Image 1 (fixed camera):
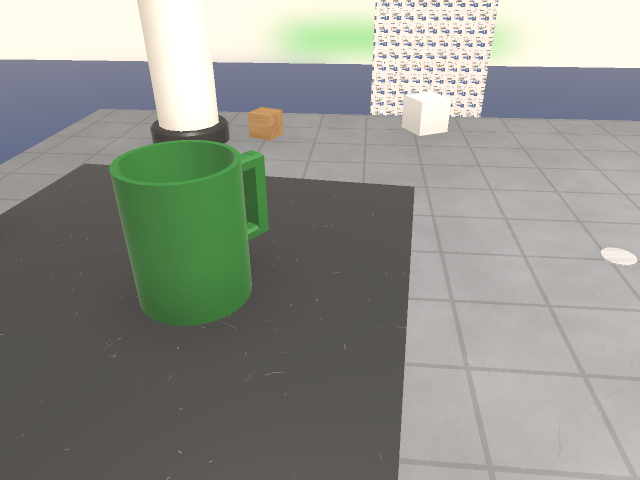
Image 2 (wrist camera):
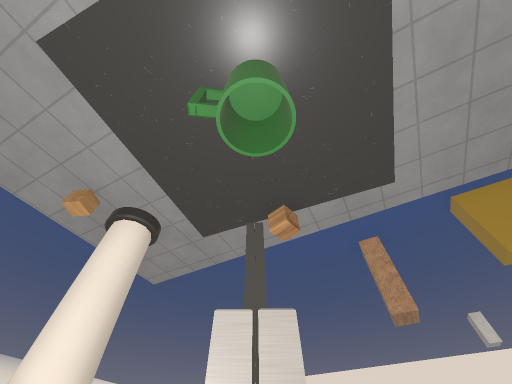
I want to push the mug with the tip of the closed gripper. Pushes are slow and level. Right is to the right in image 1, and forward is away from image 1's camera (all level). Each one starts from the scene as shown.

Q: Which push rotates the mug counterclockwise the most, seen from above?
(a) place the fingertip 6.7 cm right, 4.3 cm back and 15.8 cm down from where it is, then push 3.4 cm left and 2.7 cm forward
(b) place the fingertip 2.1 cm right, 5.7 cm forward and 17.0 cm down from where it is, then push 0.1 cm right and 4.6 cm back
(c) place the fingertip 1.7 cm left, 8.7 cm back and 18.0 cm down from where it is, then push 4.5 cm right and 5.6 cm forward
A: (c)
